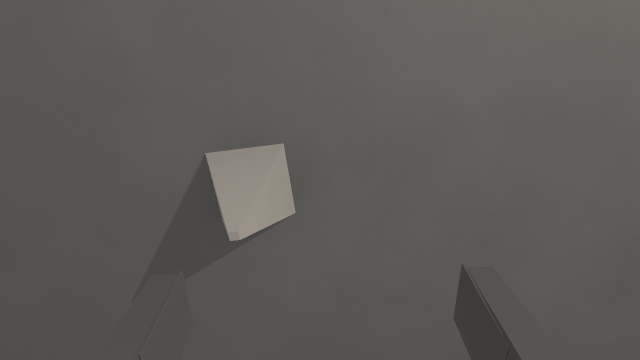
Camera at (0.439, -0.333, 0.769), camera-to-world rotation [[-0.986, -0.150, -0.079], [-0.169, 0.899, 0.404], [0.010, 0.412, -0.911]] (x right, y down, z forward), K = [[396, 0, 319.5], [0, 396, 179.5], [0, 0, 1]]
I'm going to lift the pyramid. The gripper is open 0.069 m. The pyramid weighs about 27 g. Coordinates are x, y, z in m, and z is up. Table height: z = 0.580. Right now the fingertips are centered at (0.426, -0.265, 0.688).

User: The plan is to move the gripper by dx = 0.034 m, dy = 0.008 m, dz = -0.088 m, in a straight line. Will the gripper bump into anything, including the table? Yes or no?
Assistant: No
